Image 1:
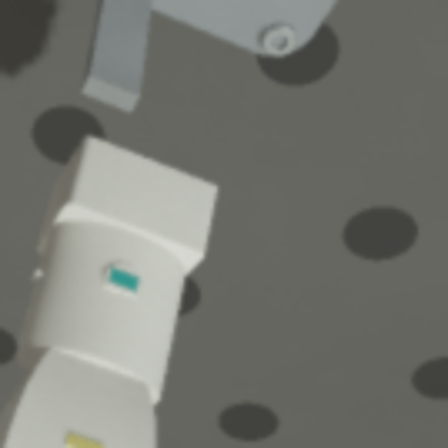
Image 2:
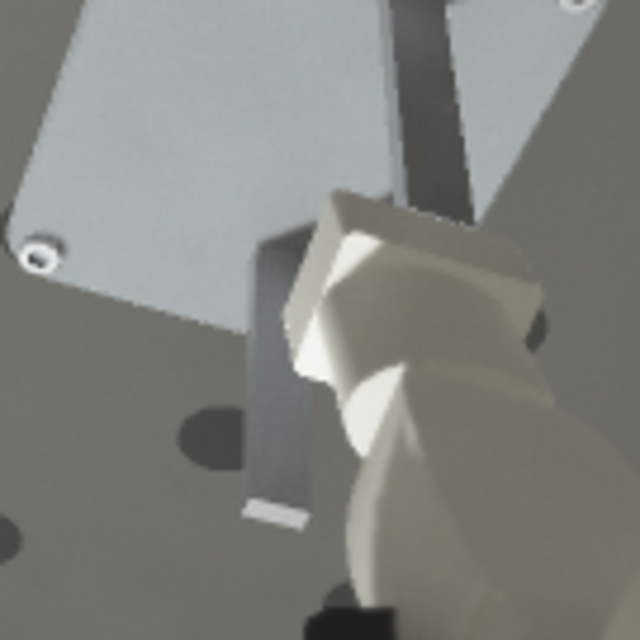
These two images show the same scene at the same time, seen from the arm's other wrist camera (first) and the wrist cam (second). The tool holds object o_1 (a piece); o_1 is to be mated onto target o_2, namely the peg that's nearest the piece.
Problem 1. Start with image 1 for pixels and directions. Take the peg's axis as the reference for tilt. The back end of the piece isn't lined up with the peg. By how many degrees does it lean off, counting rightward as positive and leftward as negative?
-5.1°
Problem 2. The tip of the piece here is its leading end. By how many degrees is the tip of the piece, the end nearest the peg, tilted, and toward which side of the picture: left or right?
5.1° to the right
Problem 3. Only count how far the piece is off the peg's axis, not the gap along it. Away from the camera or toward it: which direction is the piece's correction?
Toward the camera.
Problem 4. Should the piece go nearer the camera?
Yes
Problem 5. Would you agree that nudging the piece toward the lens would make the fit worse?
No
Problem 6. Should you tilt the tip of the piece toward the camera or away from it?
away
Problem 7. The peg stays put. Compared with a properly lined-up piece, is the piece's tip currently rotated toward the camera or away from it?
The tip is rotated 16.0° toward the camera.
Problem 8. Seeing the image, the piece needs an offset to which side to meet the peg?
The left
